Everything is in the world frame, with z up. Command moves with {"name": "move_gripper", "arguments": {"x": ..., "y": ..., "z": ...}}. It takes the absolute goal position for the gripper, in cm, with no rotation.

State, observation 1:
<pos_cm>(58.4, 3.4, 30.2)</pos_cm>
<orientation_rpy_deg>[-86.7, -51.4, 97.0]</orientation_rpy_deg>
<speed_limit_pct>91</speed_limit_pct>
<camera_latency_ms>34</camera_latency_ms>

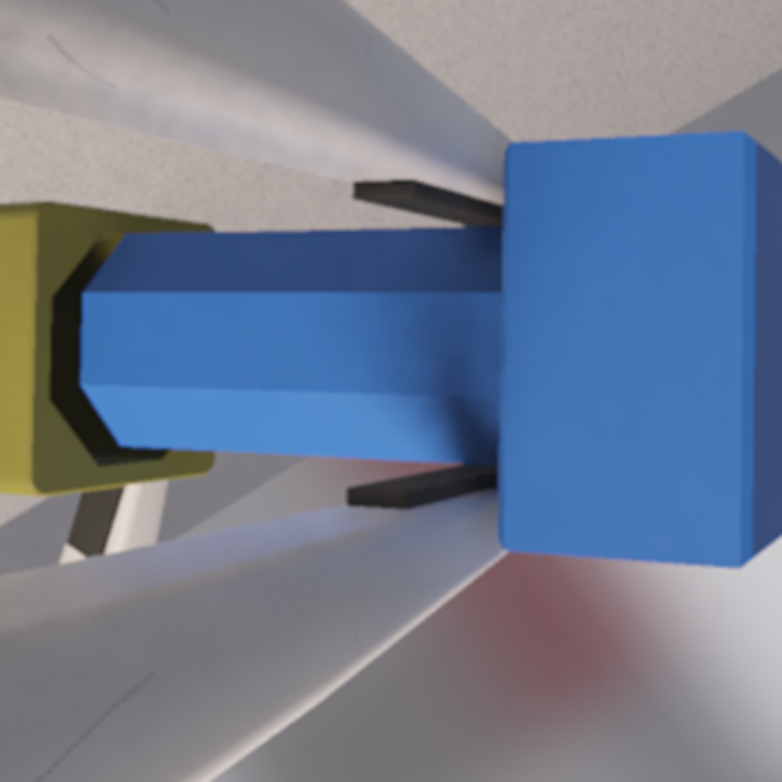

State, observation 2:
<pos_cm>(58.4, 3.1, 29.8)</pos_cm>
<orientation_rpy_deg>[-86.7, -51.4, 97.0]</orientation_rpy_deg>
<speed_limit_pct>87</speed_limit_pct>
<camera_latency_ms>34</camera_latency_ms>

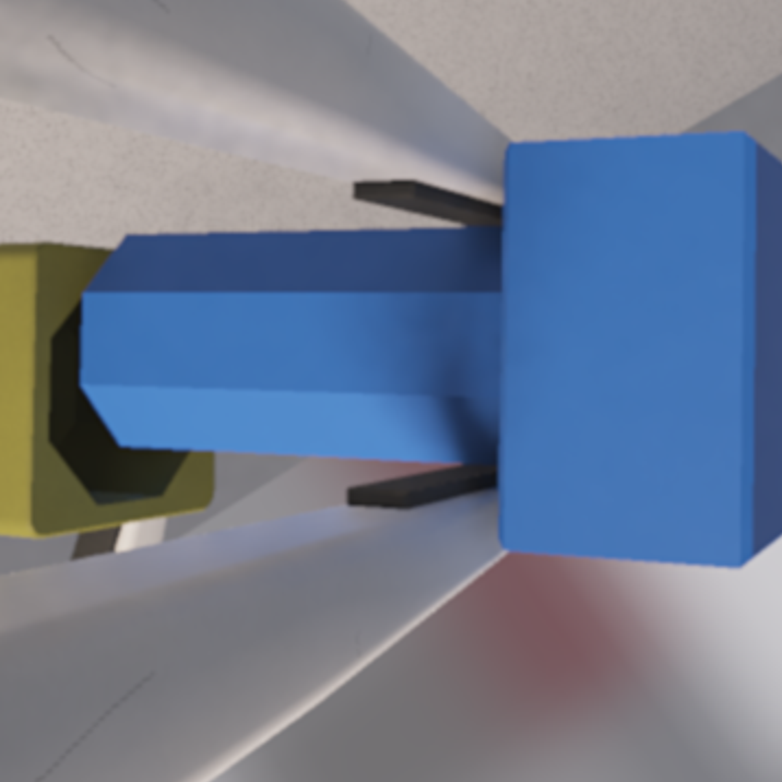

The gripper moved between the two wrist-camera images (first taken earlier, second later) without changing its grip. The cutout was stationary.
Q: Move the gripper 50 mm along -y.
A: {"name": "move_gripper", "arguments": {"x": 58.4, "y": -1.9, "z": 29.8}}

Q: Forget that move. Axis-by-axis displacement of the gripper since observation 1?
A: (0.0, -0.3, -0.4)
